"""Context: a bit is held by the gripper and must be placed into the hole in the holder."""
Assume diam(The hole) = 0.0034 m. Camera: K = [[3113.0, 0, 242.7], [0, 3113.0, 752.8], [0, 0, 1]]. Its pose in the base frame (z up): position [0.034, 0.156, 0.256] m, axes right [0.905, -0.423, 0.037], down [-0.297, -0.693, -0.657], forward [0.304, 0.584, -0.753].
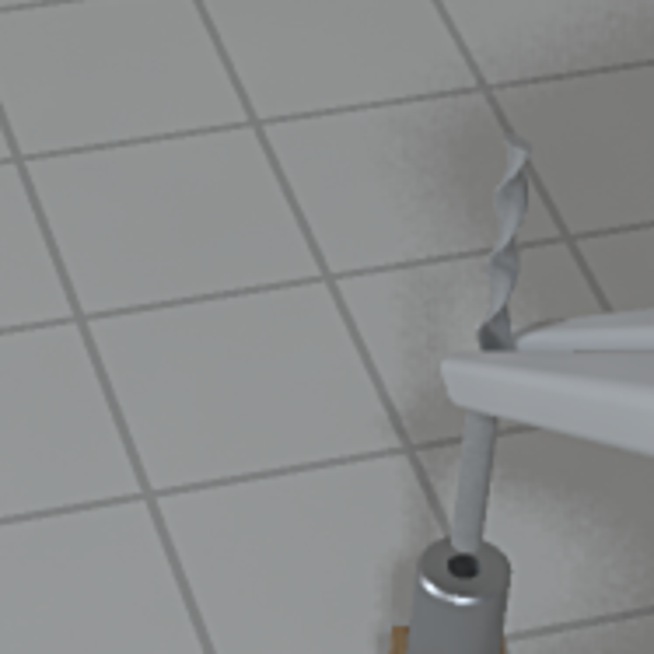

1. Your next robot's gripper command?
It's lined up and straight, so push it straight in.
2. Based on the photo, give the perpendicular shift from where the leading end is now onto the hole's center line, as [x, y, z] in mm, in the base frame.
[0.1, 0.0, 0.0]
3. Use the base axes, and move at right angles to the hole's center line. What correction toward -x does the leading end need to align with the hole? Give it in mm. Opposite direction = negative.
-0.1
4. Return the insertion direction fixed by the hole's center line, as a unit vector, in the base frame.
[0.00, 0.00, -1.00]
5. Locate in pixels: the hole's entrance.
(464, 566)
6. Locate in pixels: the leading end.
(466, 543)
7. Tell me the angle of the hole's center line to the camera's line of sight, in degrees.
45
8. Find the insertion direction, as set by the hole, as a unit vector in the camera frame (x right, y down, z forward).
[-0.04, 0.66, 0.75]
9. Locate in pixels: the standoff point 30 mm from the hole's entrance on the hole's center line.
(494, 333)
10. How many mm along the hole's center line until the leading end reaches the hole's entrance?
3.2 mm
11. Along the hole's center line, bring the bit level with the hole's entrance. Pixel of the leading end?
(463, 567)
